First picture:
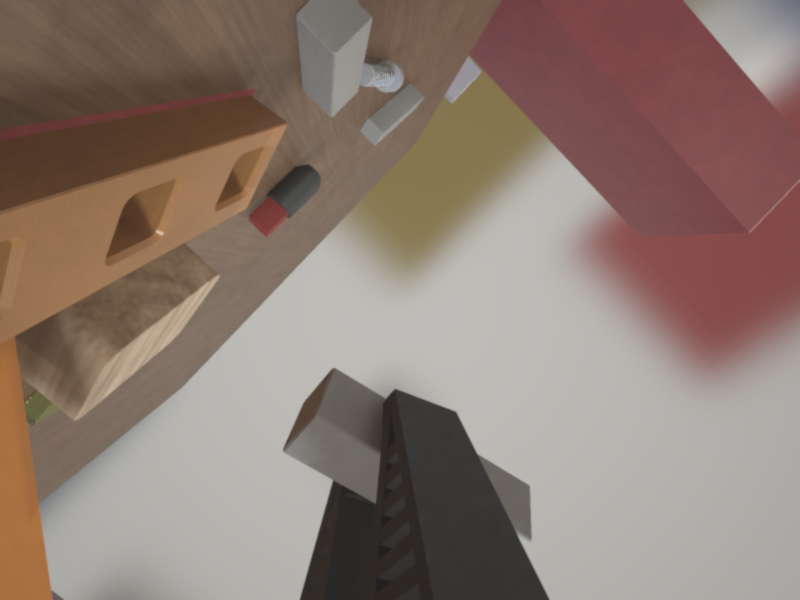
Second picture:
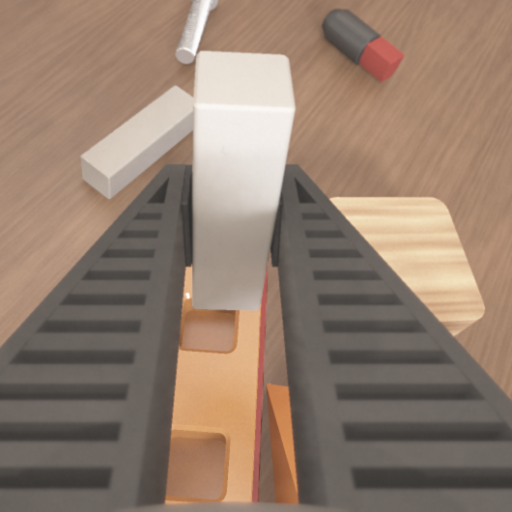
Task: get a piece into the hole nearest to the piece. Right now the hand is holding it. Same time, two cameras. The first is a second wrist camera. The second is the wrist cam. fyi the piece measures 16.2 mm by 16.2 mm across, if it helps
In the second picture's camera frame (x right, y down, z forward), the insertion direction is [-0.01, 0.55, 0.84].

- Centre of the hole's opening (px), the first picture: [146, 220]
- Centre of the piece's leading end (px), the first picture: [307, 408]
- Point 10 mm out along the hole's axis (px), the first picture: [181, 245]
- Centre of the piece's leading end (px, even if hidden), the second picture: [226, 282]
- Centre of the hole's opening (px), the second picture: [207, 322]
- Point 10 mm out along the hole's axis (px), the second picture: [206, 310]
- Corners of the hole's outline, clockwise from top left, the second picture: [184, 295], [236, 299], [232, 350], [177, 346]
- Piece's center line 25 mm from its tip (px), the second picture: [232, 215]
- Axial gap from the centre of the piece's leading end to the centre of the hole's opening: 57 mm
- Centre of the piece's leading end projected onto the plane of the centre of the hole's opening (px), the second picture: [226, 359]
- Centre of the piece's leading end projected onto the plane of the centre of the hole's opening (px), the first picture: [98, 263]
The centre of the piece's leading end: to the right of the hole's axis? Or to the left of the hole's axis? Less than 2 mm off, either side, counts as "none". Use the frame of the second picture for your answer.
Right
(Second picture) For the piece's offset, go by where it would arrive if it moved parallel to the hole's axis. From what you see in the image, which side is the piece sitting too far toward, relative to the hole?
The right
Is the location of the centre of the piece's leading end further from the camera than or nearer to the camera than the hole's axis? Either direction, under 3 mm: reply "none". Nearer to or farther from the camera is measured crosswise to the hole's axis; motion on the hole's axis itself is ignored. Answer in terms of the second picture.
Nearer
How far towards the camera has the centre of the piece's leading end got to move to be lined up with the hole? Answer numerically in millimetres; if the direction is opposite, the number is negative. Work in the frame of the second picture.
-14
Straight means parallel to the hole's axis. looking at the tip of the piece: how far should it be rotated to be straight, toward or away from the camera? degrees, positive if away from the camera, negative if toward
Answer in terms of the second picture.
+8°
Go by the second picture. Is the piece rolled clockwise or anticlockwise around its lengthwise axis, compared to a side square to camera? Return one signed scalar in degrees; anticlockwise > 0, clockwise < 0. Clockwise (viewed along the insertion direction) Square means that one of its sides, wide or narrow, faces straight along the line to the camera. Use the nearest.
4
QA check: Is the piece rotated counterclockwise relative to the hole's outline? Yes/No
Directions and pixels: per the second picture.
Yes
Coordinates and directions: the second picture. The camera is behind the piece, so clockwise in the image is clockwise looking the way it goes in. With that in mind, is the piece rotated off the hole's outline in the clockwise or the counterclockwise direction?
It's rotated off in the counterclockwise direction.
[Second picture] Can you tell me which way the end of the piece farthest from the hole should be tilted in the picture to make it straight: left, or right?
Left
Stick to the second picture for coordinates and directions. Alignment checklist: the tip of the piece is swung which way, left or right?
left
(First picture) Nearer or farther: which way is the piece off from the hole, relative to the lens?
Nearer
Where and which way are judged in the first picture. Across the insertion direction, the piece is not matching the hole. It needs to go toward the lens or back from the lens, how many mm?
Back from the lens, 5 mm.
